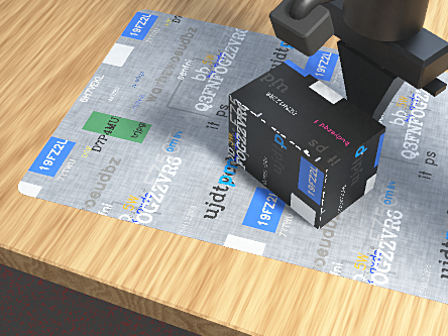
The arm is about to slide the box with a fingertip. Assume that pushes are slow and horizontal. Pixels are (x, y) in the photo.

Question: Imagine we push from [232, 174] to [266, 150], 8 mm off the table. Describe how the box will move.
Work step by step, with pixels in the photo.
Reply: In the photo, it goes mostly right.
The center of mass is at [303, 142]. Projected to the push's height, it's at [300, 165].
The push's line passes above the center of mass.
Pushing right, above the center of mass, turns it clockwise.
Answer: It slides, and turns clockwise by about 15° (seen from above).
